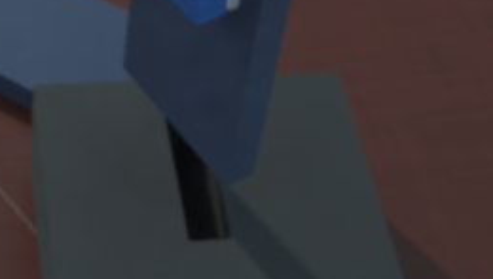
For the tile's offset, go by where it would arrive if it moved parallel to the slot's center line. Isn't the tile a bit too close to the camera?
No
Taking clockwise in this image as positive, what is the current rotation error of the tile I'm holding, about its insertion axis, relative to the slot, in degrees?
-25°
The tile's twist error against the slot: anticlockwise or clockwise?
The twist error is anticlockwise.
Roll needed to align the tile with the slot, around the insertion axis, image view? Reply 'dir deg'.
cw 25
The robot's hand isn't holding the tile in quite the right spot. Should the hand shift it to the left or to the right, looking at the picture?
It should shift it to the right.
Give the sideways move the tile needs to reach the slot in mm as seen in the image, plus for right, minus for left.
+3.3 mm
